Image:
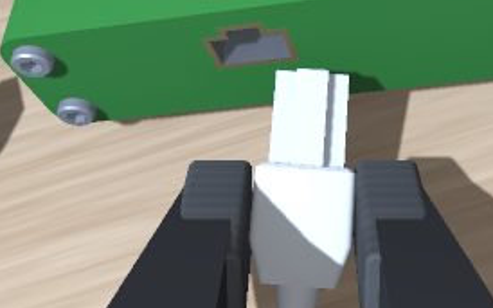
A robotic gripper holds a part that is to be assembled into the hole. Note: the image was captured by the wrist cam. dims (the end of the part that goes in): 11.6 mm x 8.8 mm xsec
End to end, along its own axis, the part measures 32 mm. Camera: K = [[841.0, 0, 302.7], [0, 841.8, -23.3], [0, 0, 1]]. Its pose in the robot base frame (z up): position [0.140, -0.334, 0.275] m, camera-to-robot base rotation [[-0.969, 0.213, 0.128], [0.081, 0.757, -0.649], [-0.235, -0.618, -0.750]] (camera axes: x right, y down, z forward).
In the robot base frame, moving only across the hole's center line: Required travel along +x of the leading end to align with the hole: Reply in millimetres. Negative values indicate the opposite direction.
9
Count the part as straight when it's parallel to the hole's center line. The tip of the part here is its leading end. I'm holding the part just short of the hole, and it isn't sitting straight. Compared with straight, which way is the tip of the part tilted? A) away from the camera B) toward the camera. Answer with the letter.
B
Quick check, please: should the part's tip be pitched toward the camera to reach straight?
No
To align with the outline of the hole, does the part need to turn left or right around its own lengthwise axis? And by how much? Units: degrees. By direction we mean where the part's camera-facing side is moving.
Left, 13.8°
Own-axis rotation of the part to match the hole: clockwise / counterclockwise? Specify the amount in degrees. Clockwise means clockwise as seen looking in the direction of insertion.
Counterclockwise, 13.8°
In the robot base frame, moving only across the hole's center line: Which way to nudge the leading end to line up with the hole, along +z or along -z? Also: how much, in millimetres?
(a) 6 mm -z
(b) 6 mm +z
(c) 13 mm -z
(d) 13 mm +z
b
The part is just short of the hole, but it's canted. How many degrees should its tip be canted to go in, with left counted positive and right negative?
+2.4°
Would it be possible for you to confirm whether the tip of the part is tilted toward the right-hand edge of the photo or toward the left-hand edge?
It is tilted toward the right-hand edge.
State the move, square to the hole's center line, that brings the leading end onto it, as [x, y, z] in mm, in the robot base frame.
[8.9, -0.9, 5.7]
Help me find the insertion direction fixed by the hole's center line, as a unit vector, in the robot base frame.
[-0.10, -0.99, 0.00]
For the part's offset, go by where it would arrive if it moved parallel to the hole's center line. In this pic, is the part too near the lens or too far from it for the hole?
Too far
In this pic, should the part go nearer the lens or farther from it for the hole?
Nearer
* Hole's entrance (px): (251, 49)
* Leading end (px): (312, 76)
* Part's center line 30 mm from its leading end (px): (298, 270)
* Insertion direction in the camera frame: [0.02, -0.77, 0.63]
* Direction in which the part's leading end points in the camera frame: [0.07, -0.94, 0.33]
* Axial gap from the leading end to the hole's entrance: 3 mm
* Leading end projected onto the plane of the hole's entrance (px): (313, 62)
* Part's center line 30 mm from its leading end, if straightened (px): (310, 257)
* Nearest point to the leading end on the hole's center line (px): (250, 63)
